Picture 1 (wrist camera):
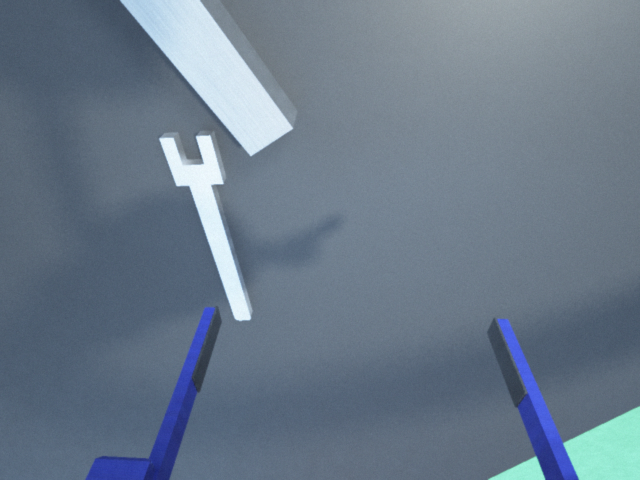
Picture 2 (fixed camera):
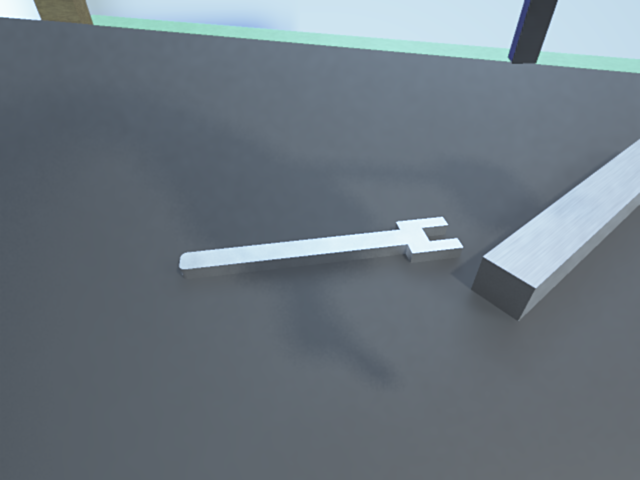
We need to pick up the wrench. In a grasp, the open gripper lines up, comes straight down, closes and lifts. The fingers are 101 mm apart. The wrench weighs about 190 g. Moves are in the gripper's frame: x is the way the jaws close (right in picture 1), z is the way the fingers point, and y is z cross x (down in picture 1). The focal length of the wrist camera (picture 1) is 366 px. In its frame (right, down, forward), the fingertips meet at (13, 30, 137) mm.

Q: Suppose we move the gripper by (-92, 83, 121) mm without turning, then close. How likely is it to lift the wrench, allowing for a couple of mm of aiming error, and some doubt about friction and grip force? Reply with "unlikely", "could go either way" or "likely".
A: likely

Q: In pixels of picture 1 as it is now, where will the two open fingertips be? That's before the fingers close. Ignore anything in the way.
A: (159, 257) and (288, 262)

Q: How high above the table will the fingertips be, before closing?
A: 6 mm
